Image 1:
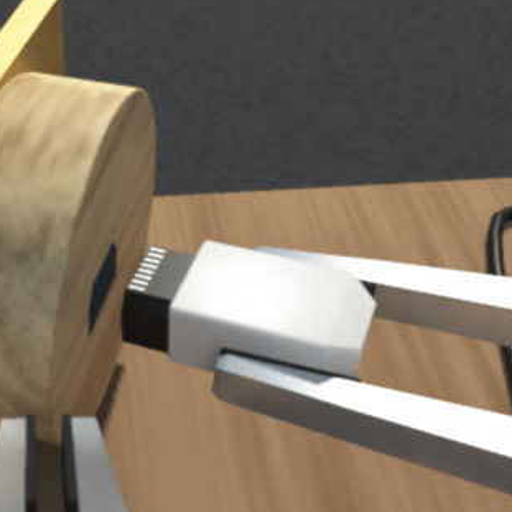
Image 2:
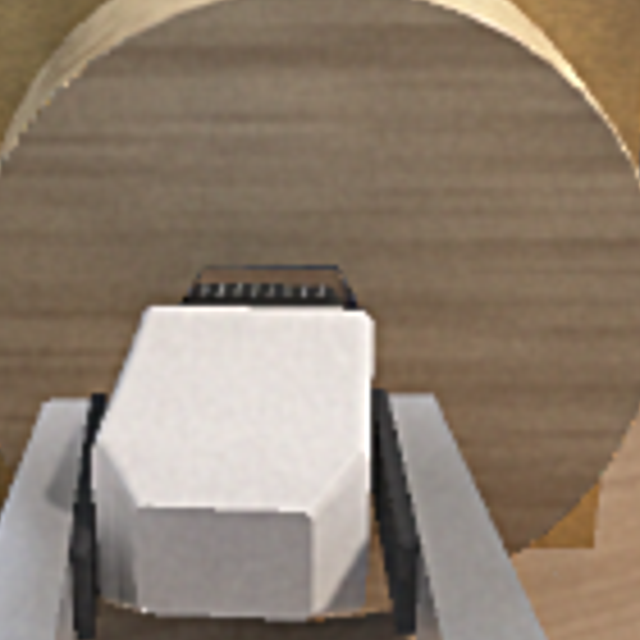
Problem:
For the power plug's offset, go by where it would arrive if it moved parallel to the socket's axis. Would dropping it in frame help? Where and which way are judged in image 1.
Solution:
Yes
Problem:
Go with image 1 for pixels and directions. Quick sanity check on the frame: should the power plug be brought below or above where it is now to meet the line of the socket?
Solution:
Below
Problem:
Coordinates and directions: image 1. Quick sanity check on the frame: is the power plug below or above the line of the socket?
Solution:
Above
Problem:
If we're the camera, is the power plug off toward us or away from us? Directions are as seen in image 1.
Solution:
toward us
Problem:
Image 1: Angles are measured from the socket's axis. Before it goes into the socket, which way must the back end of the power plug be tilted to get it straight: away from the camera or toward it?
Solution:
The back end must be tilted 7° away from the camera.
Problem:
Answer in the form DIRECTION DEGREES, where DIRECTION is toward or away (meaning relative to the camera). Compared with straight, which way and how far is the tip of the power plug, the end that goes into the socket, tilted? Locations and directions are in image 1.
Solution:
away 7
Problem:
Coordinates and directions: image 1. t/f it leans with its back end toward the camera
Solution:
true
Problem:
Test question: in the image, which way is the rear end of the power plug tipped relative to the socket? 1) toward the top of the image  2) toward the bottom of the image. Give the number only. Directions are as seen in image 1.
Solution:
2
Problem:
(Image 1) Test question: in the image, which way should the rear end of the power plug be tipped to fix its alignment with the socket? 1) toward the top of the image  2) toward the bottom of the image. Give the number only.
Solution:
1
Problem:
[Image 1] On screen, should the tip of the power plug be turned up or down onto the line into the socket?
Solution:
down
